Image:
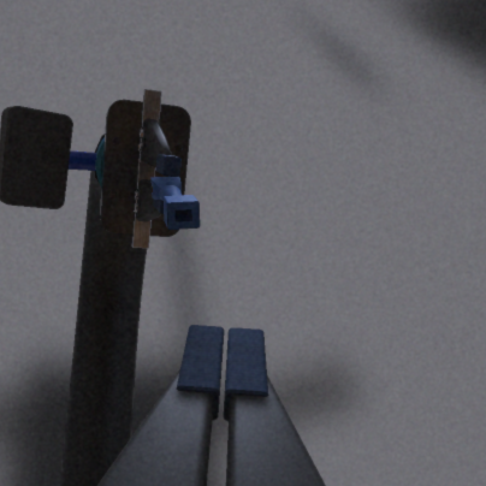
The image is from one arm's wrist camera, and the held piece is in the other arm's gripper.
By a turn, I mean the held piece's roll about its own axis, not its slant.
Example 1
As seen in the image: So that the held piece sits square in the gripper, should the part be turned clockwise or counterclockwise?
Clockwise
